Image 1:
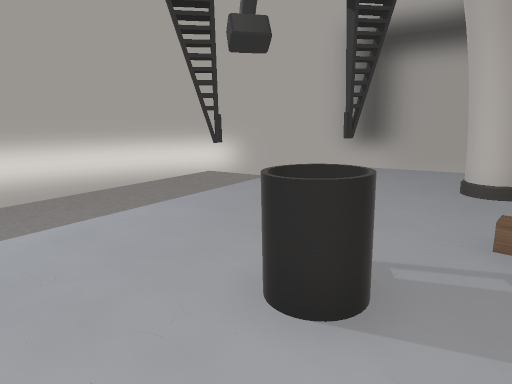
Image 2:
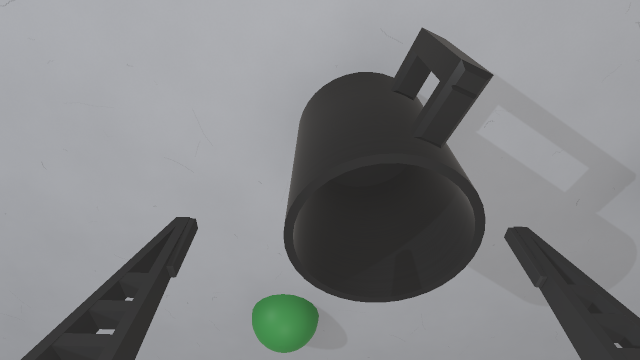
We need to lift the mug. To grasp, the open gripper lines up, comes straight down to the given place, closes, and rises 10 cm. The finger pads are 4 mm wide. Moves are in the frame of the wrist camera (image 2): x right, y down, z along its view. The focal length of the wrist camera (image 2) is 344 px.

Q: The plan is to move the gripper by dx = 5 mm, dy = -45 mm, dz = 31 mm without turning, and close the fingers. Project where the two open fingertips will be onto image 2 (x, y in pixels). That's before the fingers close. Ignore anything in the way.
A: [241, 91] and [474, 99]

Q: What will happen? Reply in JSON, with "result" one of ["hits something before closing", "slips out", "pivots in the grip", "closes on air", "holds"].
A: {"result": "holds"}
